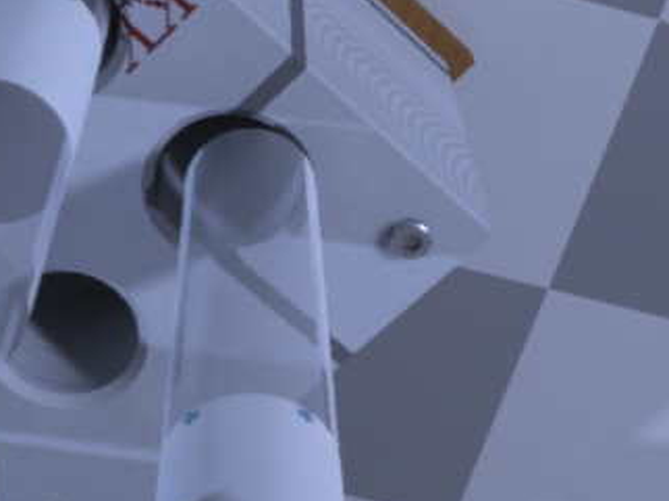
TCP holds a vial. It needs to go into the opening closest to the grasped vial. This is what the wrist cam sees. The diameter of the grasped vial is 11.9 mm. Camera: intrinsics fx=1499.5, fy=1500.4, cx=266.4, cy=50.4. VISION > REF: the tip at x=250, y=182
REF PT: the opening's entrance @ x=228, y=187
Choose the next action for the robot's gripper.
Shift the vial 2 mm left and 1 mm away from the camera. Then slide it straight in.
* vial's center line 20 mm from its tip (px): x=250, y=298
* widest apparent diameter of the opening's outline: 152 px
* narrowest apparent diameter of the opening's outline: 134 px
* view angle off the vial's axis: 27 deg
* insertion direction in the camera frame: [0.00, -0.39, 0.92]
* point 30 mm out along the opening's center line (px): x=217, y=378
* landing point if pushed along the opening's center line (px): x=250, y=175
